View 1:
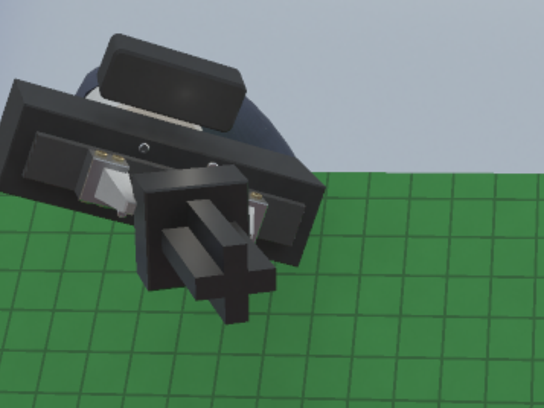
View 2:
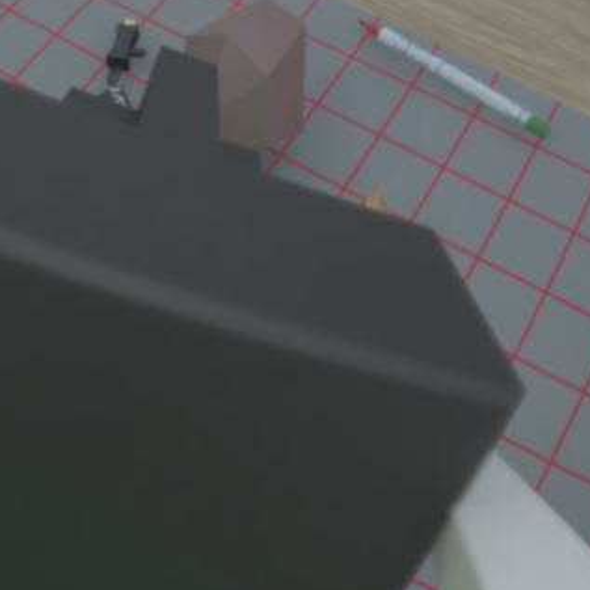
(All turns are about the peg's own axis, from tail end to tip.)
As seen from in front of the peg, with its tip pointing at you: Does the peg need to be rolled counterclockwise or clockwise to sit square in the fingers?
Clockwise

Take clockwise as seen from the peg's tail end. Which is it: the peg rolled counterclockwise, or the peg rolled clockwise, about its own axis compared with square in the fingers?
Clockwise

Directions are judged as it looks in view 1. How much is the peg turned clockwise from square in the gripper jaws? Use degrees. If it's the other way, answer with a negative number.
-21

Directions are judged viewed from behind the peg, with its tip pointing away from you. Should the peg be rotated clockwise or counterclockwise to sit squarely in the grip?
Counterclockwise
